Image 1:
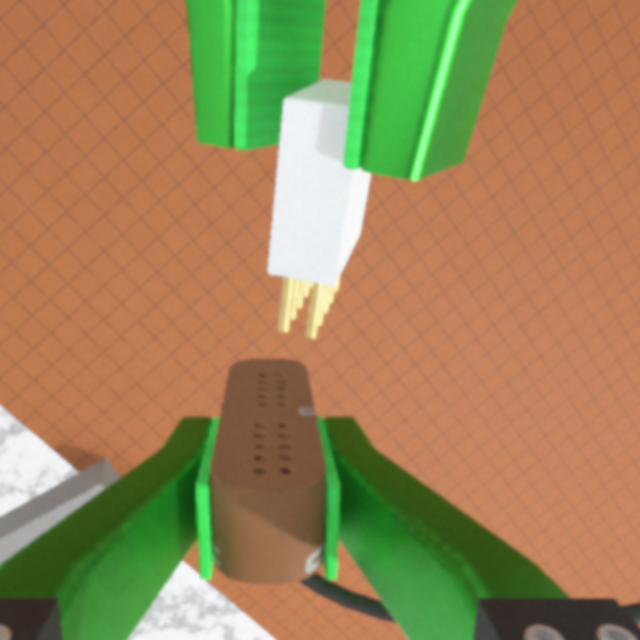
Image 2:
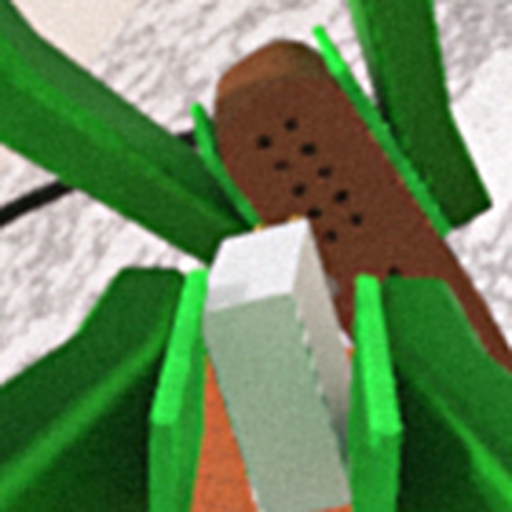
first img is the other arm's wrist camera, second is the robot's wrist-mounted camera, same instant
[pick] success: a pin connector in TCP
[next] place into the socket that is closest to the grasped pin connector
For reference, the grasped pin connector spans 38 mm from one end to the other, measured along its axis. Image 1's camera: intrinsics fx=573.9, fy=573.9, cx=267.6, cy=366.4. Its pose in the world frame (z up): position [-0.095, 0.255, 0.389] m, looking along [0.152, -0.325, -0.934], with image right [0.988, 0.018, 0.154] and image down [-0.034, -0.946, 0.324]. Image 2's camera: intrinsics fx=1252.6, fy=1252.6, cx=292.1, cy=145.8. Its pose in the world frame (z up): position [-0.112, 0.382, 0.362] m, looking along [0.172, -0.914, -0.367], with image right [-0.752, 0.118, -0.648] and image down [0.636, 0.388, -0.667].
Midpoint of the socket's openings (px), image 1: (272, 445)
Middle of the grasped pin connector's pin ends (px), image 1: (309, 308)
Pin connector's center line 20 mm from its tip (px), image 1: (324, 205)
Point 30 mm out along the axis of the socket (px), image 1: (273, 305)
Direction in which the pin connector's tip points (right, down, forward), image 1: [-0.09, 0.83, 0.55]
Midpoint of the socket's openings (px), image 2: (312, 183)
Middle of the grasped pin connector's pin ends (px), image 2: (300, 293)
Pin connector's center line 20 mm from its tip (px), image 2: (289, 348)
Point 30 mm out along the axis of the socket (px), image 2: (342, 269)
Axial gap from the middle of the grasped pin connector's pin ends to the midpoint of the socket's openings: 2.94 cm
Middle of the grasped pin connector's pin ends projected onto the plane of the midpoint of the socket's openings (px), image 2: (275, 206)
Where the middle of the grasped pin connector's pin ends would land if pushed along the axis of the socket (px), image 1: (306, 445)

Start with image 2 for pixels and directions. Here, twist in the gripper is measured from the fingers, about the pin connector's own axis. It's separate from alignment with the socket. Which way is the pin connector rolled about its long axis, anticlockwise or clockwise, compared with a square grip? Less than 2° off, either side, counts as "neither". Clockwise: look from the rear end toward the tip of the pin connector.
Anticlockwise

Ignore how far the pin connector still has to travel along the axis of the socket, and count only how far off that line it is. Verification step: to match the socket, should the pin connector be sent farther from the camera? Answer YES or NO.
NO

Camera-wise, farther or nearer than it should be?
Farther

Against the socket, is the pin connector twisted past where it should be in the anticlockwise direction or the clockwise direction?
clockwise

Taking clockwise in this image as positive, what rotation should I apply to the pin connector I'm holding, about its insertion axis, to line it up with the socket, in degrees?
-16°

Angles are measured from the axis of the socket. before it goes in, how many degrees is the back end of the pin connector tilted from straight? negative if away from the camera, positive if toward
+12°

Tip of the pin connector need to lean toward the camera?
Yes

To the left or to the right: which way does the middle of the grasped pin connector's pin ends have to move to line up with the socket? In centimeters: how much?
0.67 cm right

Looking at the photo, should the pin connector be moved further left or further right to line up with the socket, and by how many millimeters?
Further right, 6.7 mm
